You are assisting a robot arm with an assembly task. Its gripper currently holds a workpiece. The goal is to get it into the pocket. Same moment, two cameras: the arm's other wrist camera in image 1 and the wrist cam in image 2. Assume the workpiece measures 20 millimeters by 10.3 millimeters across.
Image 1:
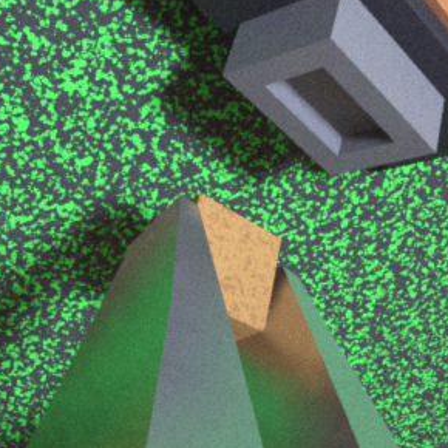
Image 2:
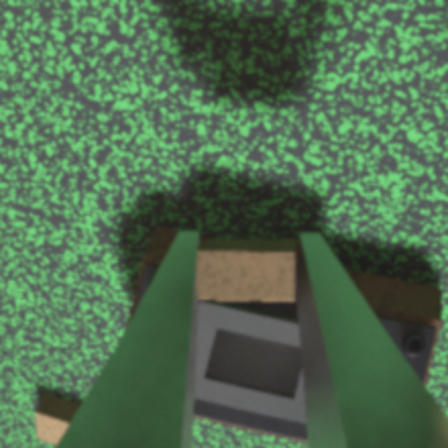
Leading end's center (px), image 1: (226, 224)
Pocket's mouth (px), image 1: (331, 114)
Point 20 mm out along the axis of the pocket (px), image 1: (307, 207)
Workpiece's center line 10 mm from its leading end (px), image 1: (216, 268)
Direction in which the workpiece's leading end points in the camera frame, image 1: [0.21, -0.72, 0.66]
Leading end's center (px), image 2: (253, 261)
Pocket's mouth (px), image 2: (255, 364)
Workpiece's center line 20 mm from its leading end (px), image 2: (245, 275)
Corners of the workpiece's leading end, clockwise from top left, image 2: (209, 238), (297, 239), (296, 283), (209, 282)
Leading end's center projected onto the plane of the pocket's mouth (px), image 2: (255, 259)
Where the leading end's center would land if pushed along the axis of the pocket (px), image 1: (247, 157)
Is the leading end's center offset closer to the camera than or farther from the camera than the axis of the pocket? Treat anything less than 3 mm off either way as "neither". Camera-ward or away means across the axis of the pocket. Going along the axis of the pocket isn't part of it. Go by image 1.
Farther
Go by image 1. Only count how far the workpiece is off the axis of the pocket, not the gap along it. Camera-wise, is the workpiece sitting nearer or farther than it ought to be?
farther
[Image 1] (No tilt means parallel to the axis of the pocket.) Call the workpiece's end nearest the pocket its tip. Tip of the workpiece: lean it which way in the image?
Right
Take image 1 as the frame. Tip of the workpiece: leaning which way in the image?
Left
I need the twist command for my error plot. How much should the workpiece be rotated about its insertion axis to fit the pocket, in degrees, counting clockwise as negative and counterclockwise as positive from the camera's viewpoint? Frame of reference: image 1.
-12°
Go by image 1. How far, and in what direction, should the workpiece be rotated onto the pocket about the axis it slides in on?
12 degrees clockwise
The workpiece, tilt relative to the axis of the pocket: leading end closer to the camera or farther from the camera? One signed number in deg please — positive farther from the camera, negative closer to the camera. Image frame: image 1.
5
